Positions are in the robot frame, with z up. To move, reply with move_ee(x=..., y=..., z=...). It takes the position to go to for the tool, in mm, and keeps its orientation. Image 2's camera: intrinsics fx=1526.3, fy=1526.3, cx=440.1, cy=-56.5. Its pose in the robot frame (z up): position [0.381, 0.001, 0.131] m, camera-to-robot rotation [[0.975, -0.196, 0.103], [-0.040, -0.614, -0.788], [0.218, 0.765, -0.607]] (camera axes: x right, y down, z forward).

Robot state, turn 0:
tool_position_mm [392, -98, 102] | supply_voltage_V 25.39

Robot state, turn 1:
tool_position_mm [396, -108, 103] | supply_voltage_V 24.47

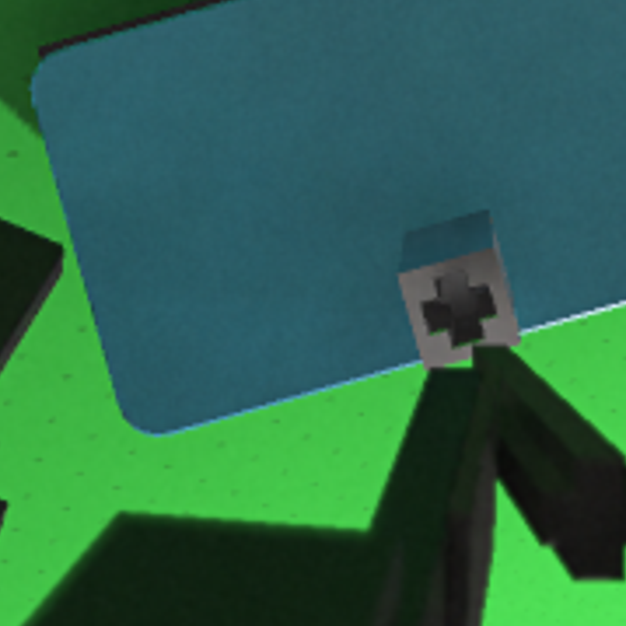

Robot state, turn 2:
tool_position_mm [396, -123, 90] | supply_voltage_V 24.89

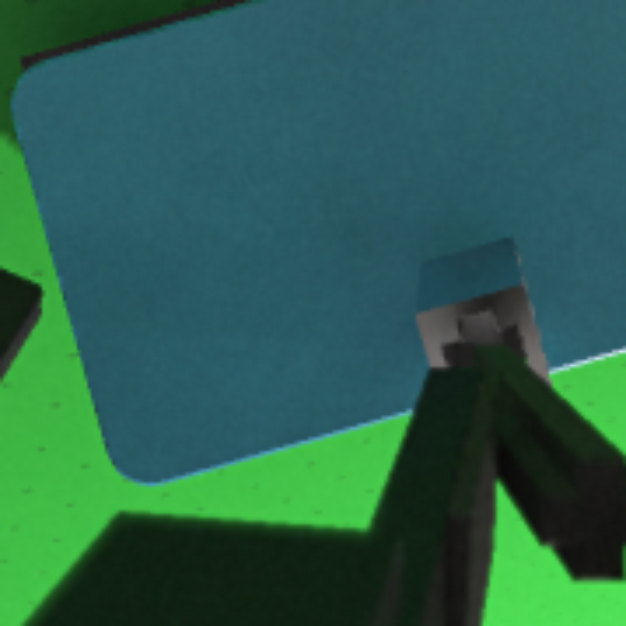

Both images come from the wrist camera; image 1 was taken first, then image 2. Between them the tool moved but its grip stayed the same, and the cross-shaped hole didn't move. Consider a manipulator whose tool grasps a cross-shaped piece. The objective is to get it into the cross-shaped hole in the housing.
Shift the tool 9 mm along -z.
move_ee(x=396, y=-123, z=81)
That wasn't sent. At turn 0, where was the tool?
[392, -98, 102]
